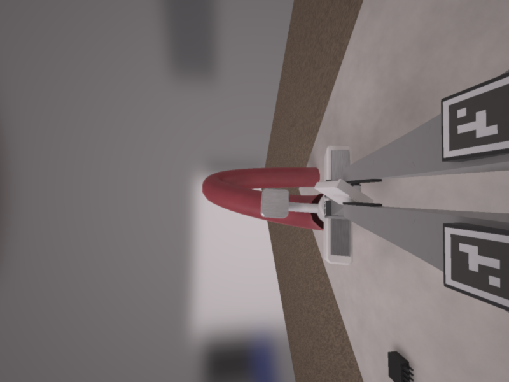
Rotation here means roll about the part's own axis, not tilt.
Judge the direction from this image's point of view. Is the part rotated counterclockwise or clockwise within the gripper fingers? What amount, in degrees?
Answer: clockwise, 30.0 degrees

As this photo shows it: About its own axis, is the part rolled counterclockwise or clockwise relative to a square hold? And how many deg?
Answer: clockwise, 30.0 degrees

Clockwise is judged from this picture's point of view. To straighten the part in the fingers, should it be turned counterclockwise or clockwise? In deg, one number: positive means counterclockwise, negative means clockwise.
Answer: 30.0

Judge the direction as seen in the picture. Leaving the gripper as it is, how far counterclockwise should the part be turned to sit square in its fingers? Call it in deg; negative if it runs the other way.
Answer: 30.0
